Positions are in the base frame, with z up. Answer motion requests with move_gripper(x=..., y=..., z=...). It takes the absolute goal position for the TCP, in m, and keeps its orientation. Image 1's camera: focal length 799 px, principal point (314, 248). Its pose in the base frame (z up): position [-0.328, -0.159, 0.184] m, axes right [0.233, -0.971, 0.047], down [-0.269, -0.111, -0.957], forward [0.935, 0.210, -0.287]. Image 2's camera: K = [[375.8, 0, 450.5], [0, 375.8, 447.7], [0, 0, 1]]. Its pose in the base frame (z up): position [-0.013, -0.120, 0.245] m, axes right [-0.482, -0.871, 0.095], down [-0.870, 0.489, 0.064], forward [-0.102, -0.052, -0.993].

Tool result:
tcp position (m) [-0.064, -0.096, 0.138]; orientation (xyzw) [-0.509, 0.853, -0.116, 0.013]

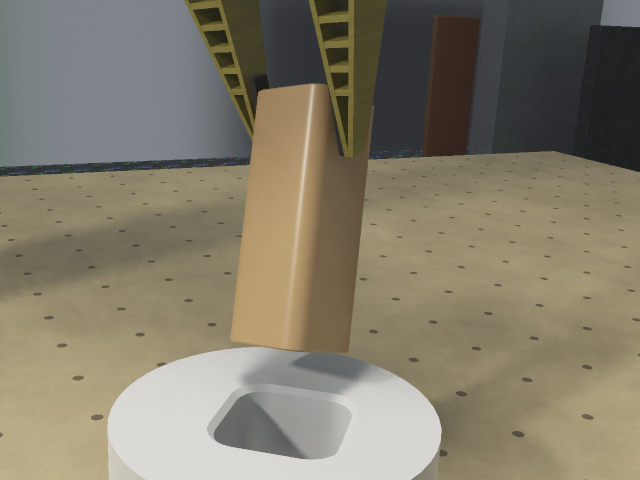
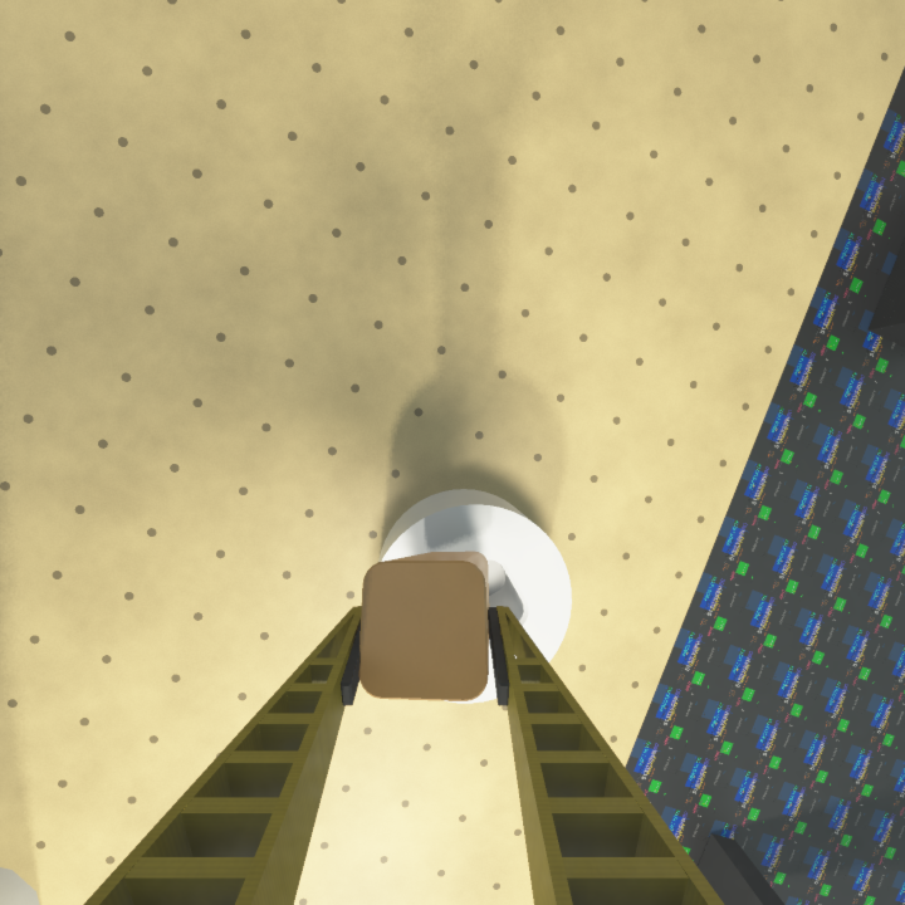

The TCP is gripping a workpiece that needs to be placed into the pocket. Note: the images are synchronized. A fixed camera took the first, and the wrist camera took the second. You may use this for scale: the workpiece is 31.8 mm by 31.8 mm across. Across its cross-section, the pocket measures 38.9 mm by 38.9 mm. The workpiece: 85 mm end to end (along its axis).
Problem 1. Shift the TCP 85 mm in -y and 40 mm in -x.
move_gripper(x=-0.104, y=-0.181, z=0.138)

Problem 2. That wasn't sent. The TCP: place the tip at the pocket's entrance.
move_gripper(x=-0.086, y=-0.101, z=0.124)
